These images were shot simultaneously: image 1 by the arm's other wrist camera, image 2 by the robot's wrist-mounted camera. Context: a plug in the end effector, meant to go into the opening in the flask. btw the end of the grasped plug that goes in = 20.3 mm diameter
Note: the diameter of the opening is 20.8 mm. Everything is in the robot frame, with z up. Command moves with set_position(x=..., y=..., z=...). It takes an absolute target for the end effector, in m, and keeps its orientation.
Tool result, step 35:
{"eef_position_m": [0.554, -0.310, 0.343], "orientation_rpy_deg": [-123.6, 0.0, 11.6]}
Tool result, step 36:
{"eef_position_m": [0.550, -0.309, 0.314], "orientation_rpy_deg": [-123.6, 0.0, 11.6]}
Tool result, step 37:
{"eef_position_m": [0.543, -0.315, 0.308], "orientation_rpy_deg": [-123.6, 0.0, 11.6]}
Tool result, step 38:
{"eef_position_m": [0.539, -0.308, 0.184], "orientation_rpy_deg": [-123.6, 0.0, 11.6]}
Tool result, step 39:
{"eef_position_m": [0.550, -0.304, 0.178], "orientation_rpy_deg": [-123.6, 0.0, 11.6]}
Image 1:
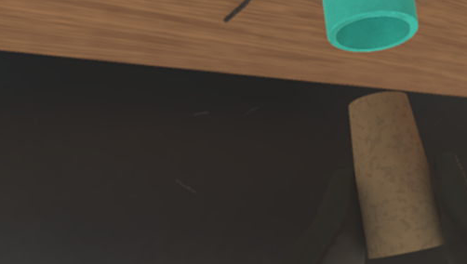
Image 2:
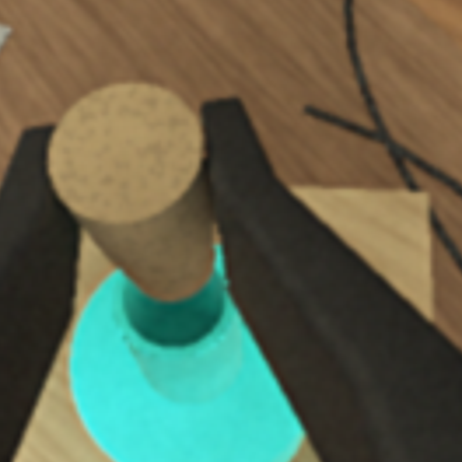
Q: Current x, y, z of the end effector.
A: [0.550, -0.304, 0.178]
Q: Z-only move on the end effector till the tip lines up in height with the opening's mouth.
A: set_position(x=0.550, y=-0.304, z=0.159)
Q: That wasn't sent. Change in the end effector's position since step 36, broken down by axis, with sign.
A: [0.000, 0.005, -0.136]
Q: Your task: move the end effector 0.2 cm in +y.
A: set_position(x=0.550, y=-0.302, z=0.178)
